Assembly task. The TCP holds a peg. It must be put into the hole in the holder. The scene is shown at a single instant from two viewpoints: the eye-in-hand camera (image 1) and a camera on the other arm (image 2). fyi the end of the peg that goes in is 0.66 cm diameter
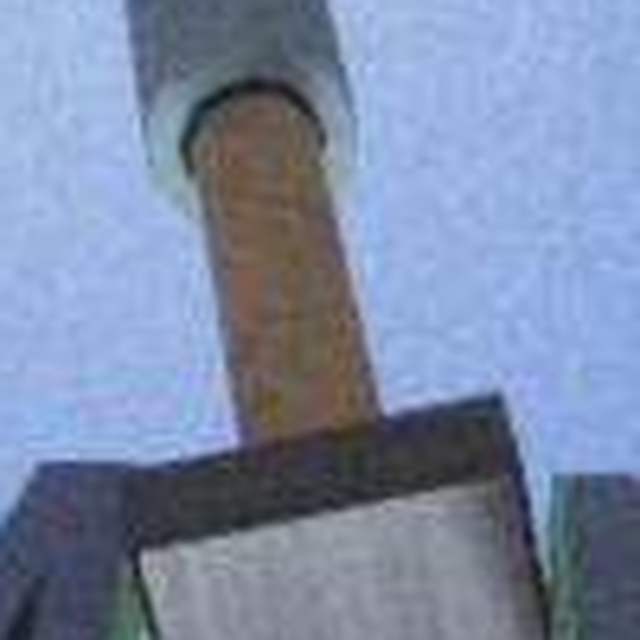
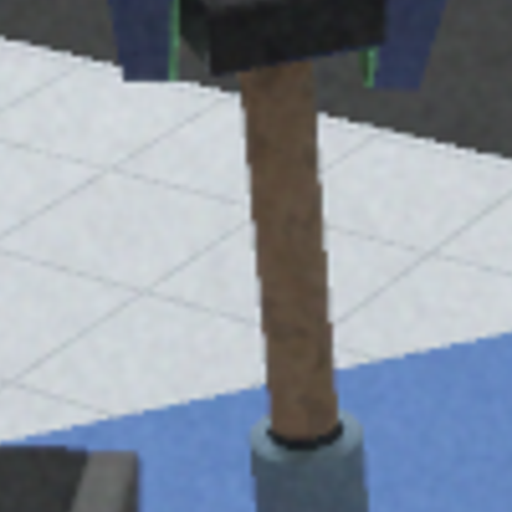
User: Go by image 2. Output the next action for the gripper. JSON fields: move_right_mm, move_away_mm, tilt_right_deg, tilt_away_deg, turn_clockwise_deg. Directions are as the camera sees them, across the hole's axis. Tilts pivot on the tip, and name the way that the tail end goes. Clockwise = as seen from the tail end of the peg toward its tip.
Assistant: {"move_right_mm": 0.1, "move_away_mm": 0.0, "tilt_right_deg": 0, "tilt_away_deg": 0, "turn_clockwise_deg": 0}
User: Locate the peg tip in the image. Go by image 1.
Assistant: (255, 153)
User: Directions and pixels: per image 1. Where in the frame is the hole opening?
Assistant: (252, 144)
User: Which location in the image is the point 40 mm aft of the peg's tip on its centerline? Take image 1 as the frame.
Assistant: (346, 598)
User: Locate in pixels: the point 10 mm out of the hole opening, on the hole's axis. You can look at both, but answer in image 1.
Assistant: (270, 236)
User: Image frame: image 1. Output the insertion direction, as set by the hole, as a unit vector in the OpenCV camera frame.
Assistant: [-0.17, -0.40, 0.90]
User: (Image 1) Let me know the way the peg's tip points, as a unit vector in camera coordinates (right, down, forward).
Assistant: [-0.17, -0.41, 0.90]
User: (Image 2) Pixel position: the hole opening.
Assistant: (305, 430)
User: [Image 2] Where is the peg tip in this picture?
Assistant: (304, 421)
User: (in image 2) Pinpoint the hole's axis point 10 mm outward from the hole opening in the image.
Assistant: (298, 338)
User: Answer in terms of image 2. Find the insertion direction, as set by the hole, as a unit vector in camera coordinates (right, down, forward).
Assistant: [0.04, 0.79, 0.61]
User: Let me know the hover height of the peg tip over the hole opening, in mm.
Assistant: 1.1 mm
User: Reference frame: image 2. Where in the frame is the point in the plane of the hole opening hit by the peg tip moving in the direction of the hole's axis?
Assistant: (305, 430)
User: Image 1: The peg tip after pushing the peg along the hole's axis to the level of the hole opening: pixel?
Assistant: (253, 144)
